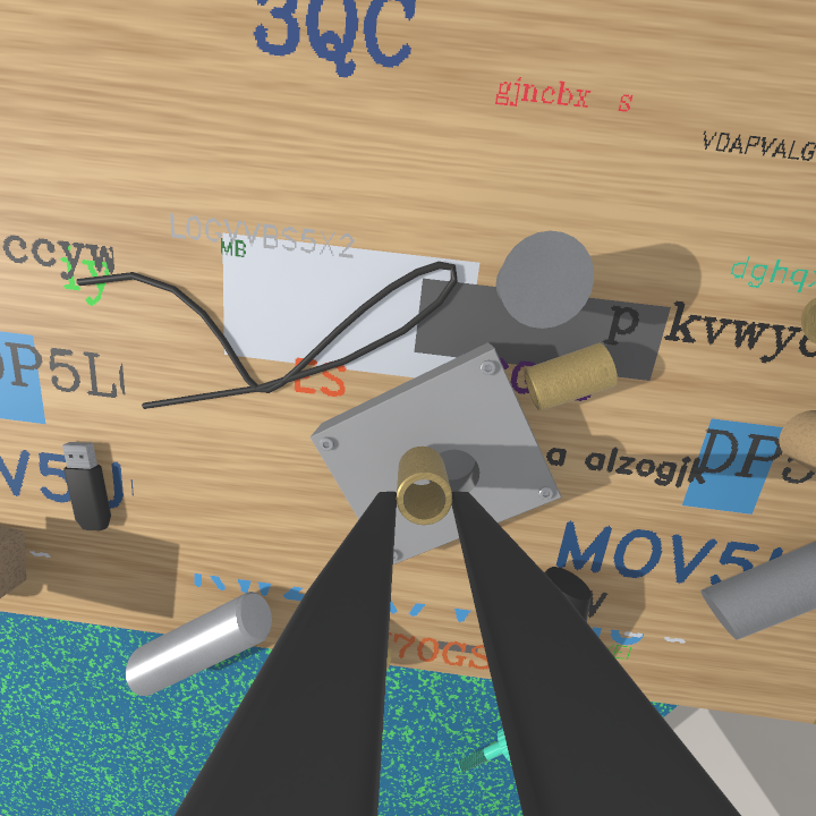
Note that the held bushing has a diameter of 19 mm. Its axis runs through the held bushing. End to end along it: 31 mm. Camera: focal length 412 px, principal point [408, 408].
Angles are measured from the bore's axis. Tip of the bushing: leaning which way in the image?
Left

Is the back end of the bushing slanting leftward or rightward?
It slants rightward.

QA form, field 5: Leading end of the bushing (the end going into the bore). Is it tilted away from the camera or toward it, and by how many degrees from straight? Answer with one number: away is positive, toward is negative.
5°

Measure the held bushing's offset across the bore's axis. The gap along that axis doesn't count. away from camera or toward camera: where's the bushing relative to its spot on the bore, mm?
toward camera, 5.1 mm

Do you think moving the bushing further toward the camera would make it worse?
Yes

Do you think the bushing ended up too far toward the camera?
Yes

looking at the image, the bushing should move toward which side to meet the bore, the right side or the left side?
the right side
